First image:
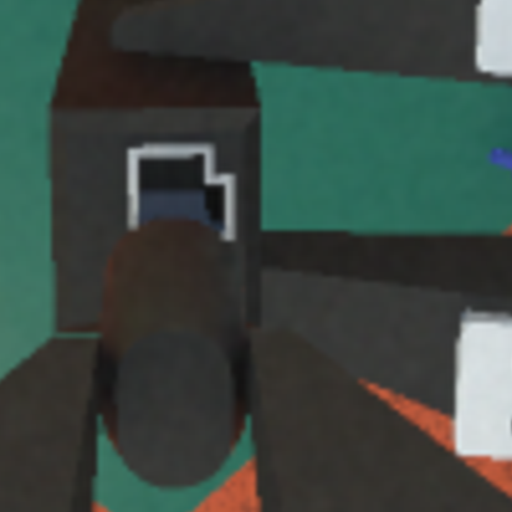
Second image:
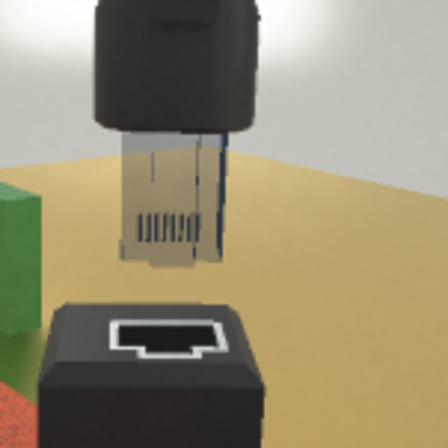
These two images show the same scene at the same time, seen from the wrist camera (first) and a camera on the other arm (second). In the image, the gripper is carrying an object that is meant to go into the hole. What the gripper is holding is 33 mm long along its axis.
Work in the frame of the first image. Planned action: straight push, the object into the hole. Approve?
Yes. It's lined up and straight, so guide it straight in.
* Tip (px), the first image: [172, 246]
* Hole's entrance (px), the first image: [171, 209]
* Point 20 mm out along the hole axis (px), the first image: [172, 285]
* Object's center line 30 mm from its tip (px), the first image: [174, 391]
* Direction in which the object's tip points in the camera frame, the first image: [-0.03, -0.18, 0.98]
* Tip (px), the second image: [169, 253]
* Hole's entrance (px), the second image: [167, 335]
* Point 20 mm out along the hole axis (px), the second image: [172, 173]
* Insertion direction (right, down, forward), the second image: [-0.02, 0.95, 0.31]
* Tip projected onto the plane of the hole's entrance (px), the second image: [167, 335]
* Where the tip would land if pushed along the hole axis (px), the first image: [171, 209]
